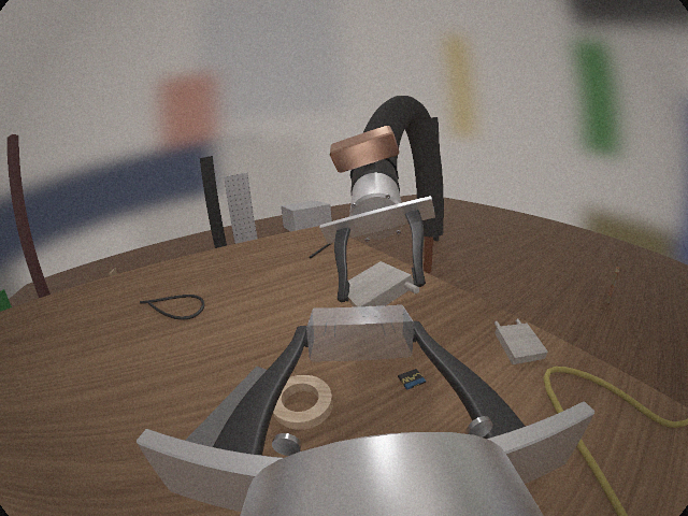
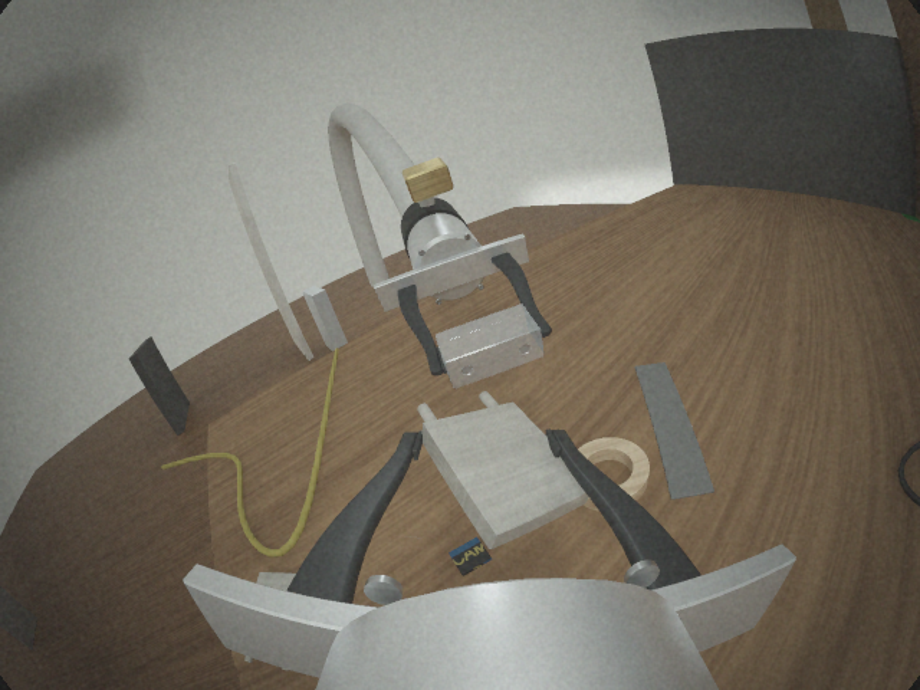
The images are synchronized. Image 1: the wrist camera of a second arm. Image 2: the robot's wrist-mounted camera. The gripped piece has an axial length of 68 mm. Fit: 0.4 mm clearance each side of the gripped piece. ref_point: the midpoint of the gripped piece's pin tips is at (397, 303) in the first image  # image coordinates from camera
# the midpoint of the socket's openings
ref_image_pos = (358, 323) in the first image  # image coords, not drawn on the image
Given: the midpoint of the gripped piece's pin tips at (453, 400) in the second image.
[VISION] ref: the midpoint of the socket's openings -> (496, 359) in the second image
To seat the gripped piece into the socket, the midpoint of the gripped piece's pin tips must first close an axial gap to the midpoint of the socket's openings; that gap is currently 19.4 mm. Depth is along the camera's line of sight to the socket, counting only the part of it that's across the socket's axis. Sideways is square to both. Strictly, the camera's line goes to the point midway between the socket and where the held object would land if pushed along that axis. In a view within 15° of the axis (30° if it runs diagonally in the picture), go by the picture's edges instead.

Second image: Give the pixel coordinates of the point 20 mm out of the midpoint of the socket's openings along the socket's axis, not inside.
(509, 387)
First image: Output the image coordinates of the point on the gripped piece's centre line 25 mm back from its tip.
(382, 292)
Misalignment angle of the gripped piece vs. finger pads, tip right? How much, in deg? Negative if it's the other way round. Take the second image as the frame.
-28
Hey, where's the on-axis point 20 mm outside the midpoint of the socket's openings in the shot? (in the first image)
(356, 310)
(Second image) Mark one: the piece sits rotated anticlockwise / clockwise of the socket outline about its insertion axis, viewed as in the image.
clockwise
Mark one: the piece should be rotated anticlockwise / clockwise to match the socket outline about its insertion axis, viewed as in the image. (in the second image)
anticlockwise
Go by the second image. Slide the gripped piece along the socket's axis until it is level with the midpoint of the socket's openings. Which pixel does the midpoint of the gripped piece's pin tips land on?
(445, 372)
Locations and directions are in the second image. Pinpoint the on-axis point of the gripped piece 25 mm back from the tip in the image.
(481, 437)
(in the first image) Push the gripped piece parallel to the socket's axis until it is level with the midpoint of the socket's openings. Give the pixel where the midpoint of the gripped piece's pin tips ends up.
(404, 314)
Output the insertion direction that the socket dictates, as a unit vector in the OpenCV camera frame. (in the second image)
[-0.22, -0.59, 0.77]
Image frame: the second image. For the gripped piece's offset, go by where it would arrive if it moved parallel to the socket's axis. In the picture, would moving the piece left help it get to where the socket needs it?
No
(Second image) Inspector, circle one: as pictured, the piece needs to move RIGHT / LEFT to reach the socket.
Right
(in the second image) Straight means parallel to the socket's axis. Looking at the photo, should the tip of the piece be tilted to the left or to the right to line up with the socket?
To the right.
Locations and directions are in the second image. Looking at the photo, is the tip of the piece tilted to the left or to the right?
To the left.
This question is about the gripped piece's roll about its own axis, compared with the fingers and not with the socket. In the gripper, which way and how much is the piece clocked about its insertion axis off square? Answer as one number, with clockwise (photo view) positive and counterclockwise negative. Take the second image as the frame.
10°
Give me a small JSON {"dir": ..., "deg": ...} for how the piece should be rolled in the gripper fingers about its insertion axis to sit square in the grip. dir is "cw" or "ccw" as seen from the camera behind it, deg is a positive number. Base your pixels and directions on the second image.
{"dir": "ccw", "deg": 10}
